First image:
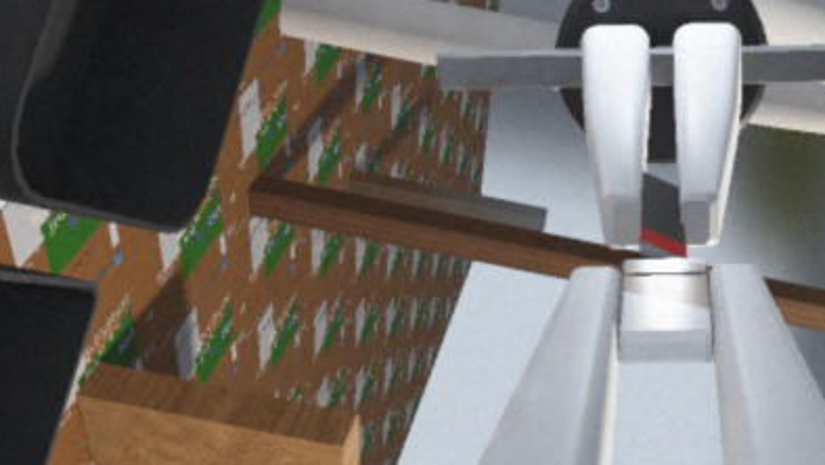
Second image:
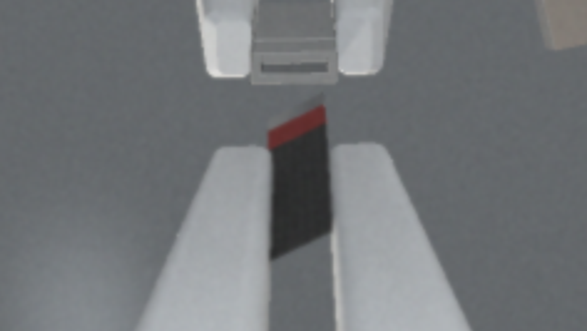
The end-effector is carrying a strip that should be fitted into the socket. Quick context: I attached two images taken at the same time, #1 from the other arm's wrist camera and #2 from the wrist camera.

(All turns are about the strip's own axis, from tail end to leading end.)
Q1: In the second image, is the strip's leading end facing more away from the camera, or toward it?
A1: Away

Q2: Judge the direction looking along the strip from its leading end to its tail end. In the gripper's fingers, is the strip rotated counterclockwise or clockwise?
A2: Clockwise

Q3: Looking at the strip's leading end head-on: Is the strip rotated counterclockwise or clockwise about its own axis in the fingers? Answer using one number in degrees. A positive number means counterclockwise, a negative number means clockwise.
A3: -26

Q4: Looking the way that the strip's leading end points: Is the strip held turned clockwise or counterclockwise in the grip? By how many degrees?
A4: Counterclockwise, 26°

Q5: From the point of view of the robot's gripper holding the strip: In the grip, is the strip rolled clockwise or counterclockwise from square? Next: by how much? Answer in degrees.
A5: Counterclockwise, 26°
